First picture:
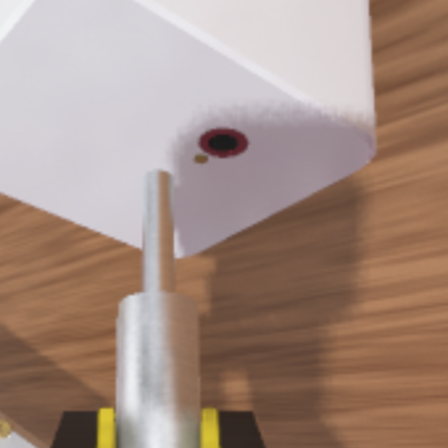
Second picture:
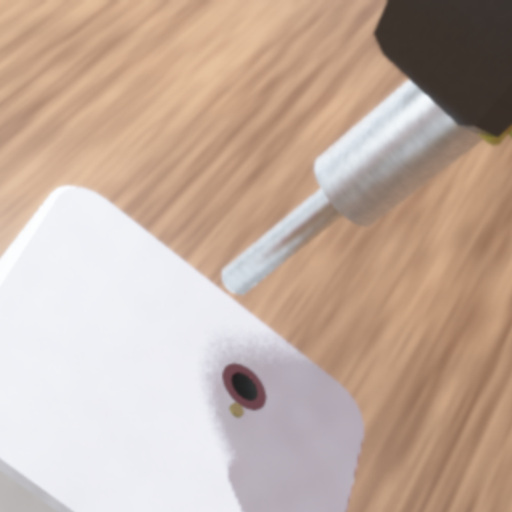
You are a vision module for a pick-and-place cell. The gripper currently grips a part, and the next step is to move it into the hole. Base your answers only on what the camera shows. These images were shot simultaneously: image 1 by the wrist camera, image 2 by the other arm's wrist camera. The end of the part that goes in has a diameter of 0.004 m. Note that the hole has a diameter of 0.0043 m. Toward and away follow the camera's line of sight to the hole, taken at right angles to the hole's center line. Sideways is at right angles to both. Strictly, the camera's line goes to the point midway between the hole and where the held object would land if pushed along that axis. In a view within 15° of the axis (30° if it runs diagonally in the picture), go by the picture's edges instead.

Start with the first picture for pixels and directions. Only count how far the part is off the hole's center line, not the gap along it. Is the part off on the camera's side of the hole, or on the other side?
the camera's side
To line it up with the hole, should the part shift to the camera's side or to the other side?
the other side
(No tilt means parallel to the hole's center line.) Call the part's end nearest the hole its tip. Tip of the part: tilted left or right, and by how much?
Left by 4.1°
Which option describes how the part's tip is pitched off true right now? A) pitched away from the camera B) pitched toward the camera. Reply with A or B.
B
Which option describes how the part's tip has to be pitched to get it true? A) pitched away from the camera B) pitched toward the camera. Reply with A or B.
A
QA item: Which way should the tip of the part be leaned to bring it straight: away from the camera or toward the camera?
The tip should be leaned 1.7° away from the camera.
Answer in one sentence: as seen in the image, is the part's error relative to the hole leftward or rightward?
Its error is leftward.
